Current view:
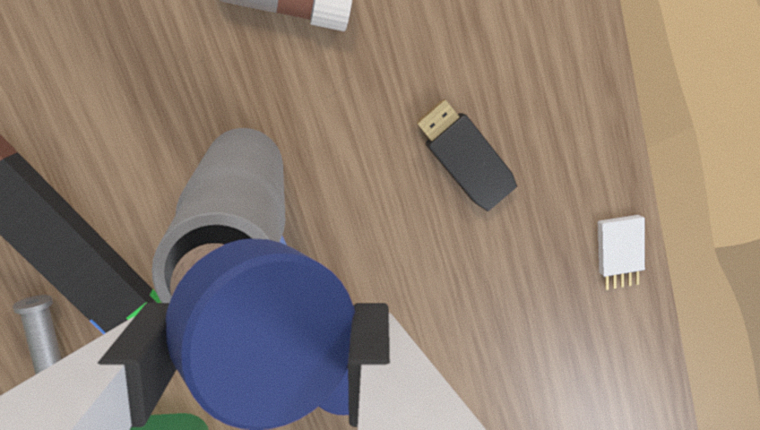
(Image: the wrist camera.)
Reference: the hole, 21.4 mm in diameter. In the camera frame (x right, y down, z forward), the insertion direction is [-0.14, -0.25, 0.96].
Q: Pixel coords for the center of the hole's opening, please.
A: (216, 273)

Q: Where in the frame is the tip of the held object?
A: (212, 283)

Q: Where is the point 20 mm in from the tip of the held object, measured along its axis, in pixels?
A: (240, 311)

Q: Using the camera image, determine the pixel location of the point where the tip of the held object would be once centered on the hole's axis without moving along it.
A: (215, 280)

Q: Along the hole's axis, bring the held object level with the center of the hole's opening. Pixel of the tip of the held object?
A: (214, 277)

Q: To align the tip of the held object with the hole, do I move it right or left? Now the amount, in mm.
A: 0.4 mm right

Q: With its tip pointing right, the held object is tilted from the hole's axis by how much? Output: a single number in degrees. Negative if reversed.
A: -18

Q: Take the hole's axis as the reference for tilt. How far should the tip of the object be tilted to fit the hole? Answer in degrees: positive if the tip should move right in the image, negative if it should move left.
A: +18°

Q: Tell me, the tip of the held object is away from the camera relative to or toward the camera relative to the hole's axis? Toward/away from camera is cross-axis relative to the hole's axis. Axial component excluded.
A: away

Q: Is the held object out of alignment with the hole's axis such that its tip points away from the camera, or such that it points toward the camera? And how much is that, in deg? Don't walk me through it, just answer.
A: 10° away

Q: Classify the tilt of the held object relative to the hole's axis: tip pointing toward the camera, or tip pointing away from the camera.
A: away
